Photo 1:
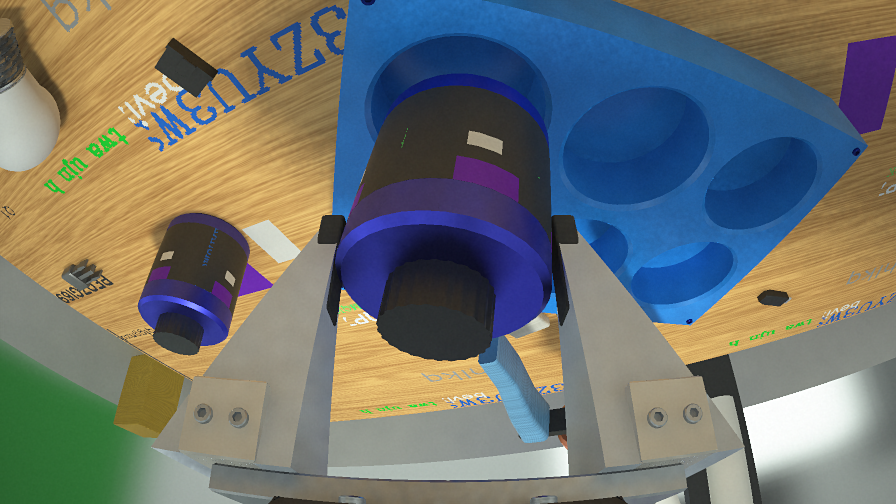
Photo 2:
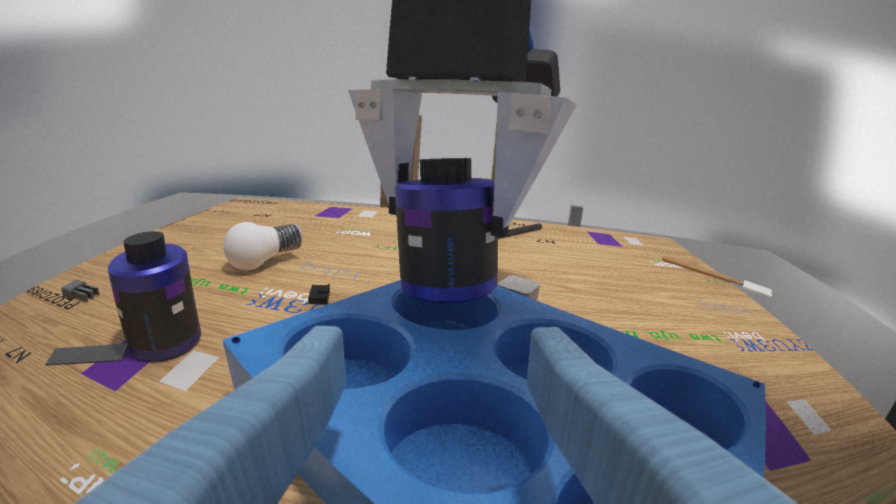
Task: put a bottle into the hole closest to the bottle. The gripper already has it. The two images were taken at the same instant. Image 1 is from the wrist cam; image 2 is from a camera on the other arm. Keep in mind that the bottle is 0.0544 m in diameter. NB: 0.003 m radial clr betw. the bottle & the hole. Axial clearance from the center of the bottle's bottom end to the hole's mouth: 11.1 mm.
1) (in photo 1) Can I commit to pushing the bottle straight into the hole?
Not yet. Tilt the bottle's tail end 7° right, pivoting on its leading end. Shift the bottle 0.0021 m closer to the camera. Then push it straight in.
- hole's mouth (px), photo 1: (458,116)
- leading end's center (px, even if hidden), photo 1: (465,141)
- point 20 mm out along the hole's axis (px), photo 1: (459,154)
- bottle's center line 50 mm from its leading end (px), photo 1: (445,263)
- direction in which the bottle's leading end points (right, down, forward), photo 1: [0.13, -0.78, 0.61]
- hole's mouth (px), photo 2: (446,302)
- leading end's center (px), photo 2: (449,286)
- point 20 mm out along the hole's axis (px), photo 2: (448,270)
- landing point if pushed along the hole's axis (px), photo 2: (447,304)
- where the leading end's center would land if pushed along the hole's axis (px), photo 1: (464,121)

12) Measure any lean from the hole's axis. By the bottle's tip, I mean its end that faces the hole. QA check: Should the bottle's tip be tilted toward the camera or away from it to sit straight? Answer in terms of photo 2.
The tip should be tilted 4° away from the camera.

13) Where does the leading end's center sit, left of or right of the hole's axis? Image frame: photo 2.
right

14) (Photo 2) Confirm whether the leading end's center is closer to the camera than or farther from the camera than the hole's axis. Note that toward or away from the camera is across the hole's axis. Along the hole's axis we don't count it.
closer
